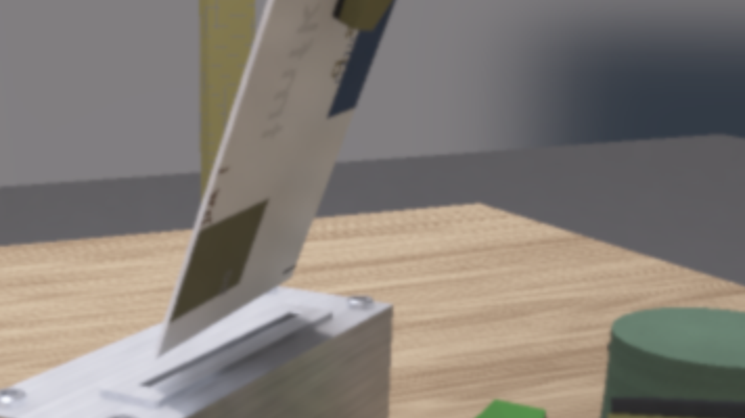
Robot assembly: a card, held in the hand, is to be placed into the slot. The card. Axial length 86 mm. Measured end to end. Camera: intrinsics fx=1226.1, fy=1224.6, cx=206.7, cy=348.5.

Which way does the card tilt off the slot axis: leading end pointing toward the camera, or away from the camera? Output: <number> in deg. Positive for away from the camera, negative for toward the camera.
13

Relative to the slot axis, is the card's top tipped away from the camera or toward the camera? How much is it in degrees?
toward, 13°

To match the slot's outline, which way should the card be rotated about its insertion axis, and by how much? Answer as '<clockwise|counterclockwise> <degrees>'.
clockwise 4

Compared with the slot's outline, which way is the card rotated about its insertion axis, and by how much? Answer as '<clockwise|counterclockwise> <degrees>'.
counterclockwise 4

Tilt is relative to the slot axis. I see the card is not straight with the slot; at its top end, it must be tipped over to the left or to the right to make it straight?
It must be tipped to the left.

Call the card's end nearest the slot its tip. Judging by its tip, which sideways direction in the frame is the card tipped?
Left

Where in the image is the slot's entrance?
(227, 345)

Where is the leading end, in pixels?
(227, 314)

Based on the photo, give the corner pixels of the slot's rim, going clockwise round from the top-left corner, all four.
(138, 384), (291, 311), (300, 313), (149, 386)

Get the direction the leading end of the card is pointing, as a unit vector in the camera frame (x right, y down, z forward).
[-0.29, 0.82, 0.49]

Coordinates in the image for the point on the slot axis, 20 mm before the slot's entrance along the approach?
(226, 245)

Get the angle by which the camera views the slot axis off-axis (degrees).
72°

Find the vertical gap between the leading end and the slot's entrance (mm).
6 mm

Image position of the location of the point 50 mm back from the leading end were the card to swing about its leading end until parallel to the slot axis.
(227, 49)

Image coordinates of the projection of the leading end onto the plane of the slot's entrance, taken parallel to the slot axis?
(227, 345)

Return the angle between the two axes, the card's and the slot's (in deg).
21°
